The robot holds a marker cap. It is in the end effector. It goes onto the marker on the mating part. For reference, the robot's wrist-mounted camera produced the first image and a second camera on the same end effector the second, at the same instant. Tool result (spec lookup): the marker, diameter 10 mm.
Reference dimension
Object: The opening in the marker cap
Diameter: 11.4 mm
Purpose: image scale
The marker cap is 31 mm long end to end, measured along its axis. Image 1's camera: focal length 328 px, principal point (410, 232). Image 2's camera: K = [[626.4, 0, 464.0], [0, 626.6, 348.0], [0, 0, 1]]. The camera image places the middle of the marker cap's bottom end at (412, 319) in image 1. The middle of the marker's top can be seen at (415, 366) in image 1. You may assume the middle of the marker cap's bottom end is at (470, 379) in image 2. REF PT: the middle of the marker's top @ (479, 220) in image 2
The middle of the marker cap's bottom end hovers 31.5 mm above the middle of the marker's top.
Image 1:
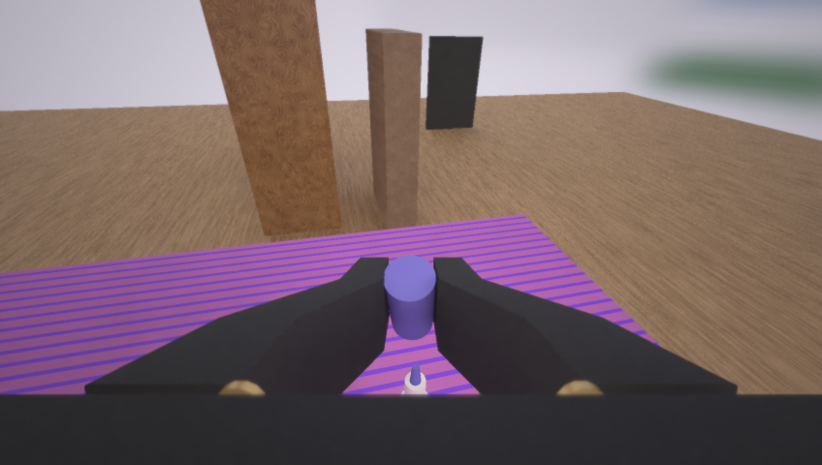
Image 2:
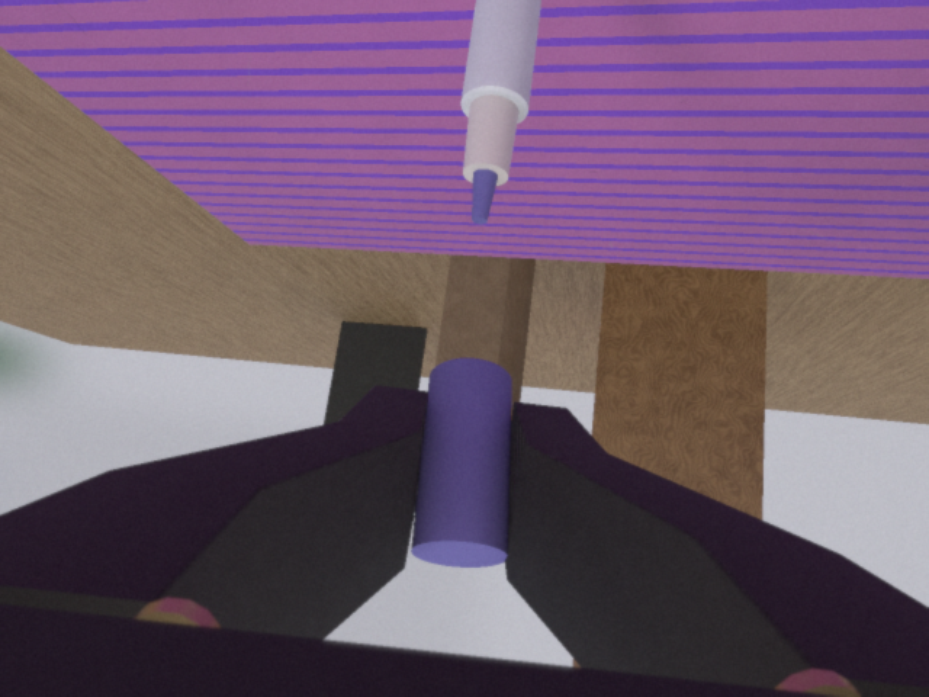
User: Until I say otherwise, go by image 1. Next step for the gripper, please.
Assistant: Tilt the marker cap's back end 20 deg to the far side, pivoting on its leading end. Move the marker cap 1.9 mm right and 3.4 mm to the far side. Then guide it straight on.
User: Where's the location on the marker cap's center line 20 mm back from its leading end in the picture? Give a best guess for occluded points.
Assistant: (410, 294)
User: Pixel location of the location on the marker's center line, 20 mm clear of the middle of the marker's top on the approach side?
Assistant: (417, 334)
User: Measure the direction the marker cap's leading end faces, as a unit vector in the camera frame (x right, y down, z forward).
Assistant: [0.03, 0.60, 0.80]
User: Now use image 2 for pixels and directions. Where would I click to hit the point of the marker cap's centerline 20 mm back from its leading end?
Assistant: (463, 487)
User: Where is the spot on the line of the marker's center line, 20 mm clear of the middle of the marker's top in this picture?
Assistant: (466, 319)
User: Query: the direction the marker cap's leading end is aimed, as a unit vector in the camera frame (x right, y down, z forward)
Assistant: [0.06, -0.84, 0.54]
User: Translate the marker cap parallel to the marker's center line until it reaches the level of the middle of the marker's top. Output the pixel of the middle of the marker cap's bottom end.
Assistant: (491, 214)
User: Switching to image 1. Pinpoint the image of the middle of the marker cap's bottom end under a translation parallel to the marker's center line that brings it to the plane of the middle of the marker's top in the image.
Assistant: (410, 373)
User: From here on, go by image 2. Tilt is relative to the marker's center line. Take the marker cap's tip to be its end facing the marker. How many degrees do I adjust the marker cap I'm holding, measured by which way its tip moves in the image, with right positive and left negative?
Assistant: 3°
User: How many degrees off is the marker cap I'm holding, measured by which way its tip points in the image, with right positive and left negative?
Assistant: -3°
